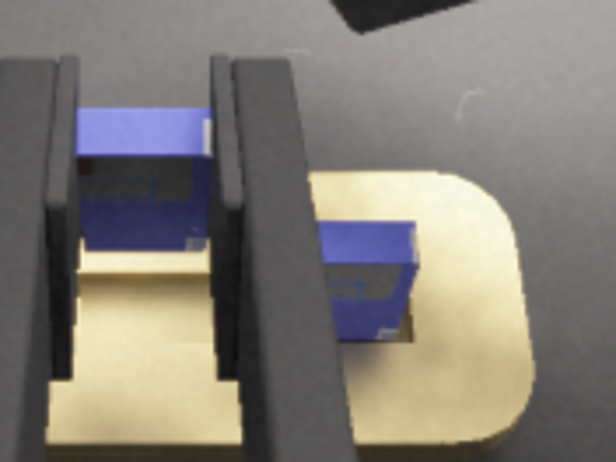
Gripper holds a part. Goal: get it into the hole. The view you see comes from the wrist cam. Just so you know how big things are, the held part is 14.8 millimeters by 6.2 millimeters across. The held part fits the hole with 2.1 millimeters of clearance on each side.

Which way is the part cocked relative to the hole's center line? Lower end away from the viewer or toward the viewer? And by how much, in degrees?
0 deg

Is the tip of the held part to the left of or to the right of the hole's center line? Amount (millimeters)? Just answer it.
left, 0.7 mm

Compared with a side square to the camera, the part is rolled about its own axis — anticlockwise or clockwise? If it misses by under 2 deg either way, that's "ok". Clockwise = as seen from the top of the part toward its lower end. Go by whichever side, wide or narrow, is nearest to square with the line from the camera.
ok

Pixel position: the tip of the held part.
(144, 231)

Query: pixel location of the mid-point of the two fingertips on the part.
(144, 138)

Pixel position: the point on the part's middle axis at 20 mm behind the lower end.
(144, 147)

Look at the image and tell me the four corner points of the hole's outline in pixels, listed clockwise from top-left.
(79, 272), (219, 272), (221, 343), (77, 343)

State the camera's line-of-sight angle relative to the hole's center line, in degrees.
25 deg

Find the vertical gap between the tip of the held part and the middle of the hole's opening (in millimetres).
20.7 mm

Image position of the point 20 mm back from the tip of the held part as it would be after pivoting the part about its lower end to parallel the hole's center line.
(144, 147)

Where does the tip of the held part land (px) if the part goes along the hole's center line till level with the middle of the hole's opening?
(144, 303)

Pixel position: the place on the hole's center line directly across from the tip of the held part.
(149, 235)
